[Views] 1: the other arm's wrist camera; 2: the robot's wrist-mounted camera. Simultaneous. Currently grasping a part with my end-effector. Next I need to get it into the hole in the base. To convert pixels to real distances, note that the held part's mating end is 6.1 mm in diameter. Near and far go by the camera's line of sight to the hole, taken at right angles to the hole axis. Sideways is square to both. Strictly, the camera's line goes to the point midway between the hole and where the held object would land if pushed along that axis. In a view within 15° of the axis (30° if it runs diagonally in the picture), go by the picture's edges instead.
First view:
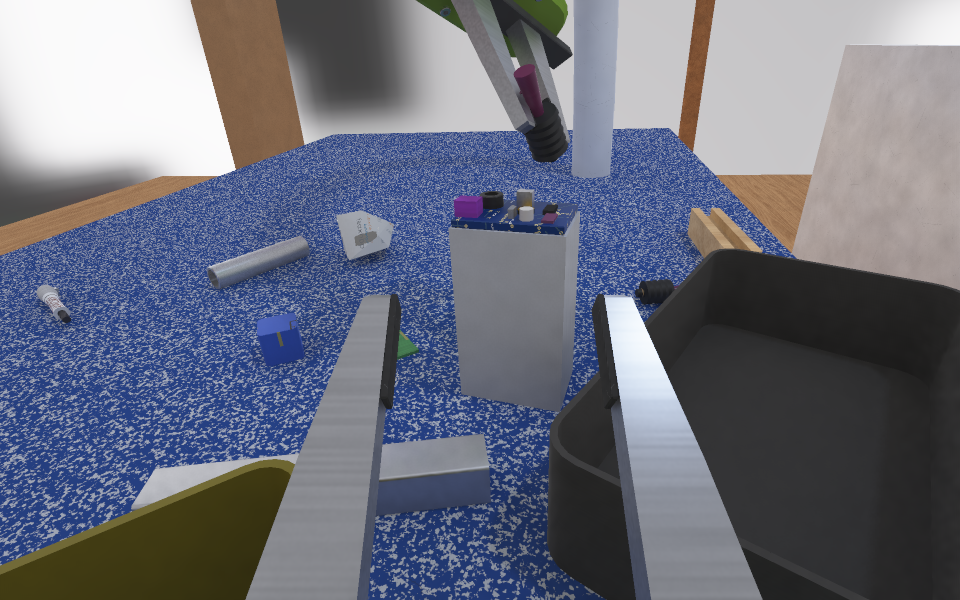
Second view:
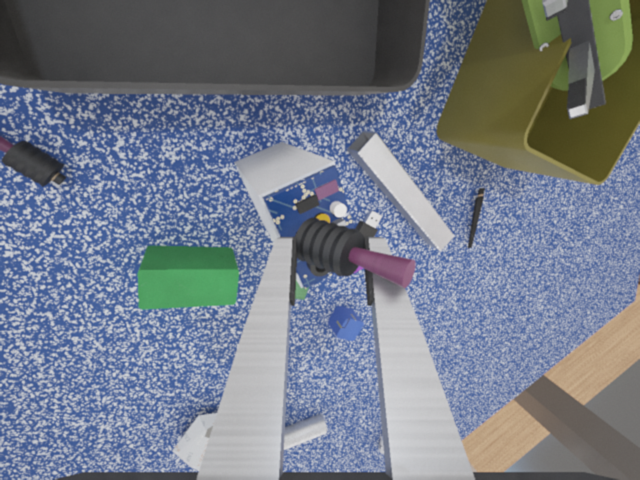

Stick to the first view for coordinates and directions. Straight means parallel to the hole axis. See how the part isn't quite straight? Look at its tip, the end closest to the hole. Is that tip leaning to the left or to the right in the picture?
Right

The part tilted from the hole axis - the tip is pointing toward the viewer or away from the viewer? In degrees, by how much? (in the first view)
25° away

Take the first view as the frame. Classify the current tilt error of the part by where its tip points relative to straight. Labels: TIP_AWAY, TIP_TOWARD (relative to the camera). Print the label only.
TIP_AWAY

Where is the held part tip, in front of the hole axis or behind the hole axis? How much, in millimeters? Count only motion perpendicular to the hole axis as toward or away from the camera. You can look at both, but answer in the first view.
1.0 mm in front

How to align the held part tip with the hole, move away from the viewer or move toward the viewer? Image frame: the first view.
away
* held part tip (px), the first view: (552, 158)
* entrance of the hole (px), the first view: (491, 193)
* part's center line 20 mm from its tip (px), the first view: (540, 120)
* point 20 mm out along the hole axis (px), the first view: (489, 150)
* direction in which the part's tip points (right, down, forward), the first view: [0.36, 0.58, 0.73]
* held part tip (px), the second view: (299, 236)
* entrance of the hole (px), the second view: (322, 266)
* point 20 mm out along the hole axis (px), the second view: (339, 288)
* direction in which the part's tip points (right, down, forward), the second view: [-0.78, -0.26, 0.57]
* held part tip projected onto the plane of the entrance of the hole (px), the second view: (288, 222)
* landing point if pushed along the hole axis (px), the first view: (551, 192)

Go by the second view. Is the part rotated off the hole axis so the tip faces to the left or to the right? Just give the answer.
left

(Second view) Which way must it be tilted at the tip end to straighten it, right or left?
right
